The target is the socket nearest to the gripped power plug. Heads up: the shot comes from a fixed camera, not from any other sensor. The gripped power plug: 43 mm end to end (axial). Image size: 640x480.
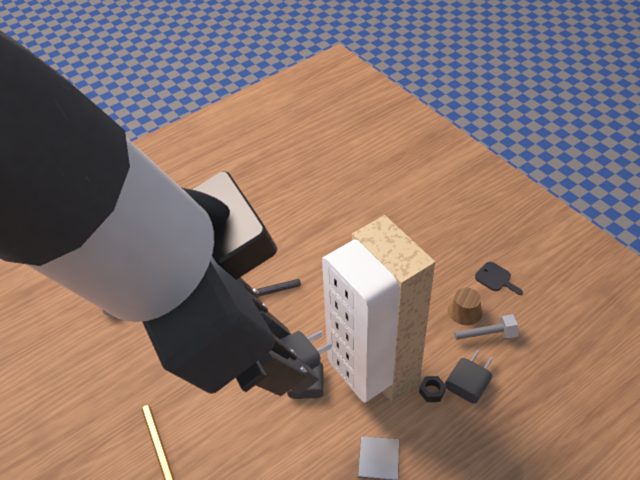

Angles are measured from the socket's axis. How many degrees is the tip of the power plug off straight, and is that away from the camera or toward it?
9°, away from the camera
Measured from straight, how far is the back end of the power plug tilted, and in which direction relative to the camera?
9°, toward the camera
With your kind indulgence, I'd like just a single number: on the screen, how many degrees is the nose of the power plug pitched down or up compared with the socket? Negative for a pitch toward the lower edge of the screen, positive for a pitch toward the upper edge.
-5°
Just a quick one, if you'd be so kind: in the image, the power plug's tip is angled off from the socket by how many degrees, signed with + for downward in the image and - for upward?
+5°
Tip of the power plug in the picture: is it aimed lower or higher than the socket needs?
lower
